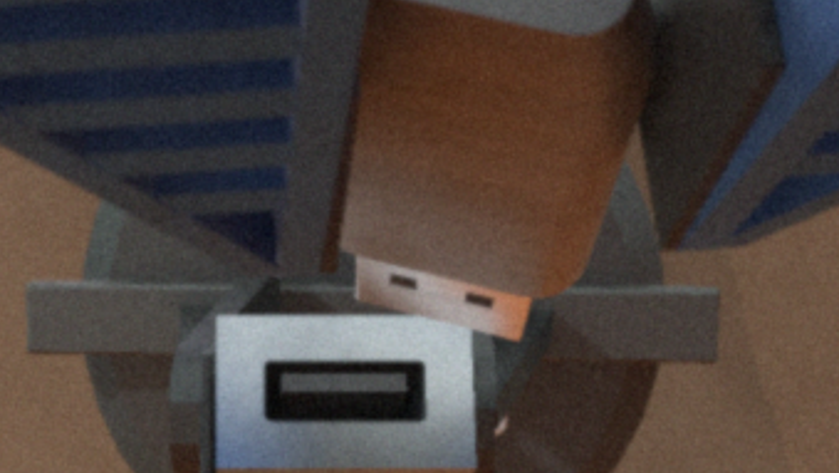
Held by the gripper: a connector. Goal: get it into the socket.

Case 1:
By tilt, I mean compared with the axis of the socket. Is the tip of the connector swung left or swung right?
It's swung right.
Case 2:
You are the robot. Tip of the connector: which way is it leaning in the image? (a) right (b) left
a
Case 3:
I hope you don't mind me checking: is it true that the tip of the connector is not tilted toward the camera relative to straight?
No
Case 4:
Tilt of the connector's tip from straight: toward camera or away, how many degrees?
Toward, 2°
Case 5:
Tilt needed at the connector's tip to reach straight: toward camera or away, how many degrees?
Away, 2°
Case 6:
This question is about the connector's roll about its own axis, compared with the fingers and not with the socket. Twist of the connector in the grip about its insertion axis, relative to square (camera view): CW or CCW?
CW
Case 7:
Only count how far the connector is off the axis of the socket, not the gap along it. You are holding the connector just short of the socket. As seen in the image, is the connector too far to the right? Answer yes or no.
Yes
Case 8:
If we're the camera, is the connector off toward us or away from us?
away from us
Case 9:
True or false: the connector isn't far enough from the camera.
False
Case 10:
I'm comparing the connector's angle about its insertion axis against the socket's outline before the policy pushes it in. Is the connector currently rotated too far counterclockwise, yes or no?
No.
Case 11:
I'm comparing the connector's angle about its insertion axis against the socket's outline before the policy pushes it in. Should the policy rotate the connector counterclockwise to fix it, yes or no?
Yes.
